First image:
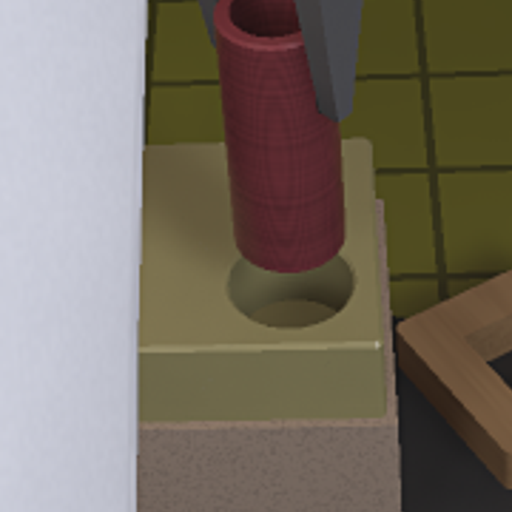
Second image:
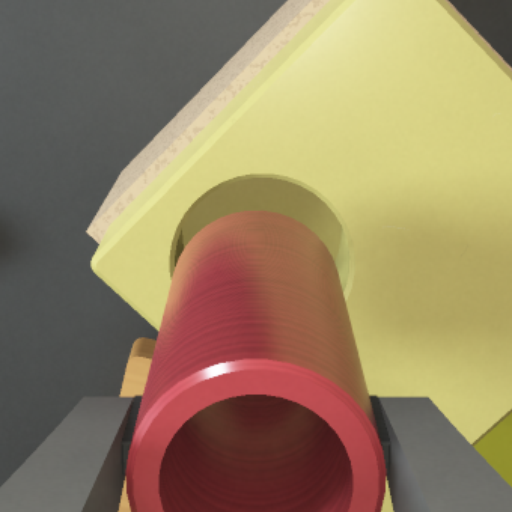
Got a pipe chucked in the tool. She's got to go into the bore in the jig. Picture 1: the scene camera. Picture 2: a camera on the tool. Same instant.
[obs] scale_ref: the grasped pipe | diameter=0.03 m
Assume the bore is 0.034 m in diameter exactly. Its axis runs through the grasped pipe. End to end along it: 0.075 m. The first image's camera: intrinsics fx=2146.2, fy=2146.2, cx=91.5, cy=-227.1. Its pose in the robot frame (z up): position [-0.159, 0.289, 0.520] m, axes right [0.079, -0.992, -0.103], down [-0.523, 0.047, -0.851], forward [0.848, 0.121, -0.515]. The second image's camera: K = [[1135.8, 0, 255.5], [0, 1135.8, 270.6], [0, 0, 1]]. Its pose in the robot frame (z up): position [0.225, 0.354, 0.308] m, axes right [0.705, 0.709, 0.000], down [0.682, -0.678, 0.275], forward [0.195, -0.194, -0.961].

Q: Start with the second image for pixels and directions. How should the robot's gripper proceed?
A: It's lined up and straight, so slide it straight in.
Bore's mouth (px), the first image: (290, 279)
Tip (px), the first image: (289, 232)
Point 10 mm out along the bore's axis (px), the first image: (288, 252)
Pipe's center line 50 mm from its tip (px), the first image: (278, 87)
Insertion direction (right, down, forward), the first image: [0.10, 0.85, 0.52]
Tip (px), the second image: (256, 292)
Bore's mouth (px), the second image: (262, 264)
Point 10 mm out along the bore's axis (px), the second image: (262, 279)
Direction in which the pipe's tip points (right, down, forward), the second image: [0.00, -0.28, 0.96]
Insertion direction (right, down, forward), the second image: [0.00, -0.28, 0.96]
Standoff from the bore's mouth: 18.0 mm
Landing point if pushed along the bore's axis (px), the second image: (256, 265)
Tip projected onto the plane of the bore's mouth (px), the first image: (293, 281)

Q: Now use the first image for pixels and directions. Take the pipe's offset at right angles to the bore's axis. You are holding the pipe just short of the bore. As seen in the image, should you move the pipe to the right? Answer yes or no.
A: No

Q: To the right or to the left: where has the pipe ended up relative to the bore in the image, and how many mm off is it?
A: To the right, 0.8 mm
